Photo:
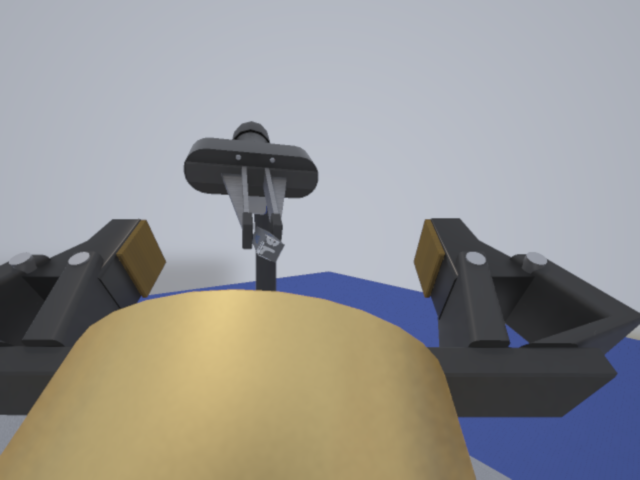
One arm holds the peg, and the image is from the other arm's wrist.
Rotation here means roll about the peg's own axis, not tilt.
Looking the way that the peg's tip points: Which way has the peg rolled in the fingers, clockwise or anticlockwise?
Anticlockwise
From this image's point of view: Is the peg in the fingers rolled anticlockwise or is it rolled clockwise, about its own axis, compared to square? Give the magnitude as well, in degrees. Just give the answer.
Clockwise, 24 degrees
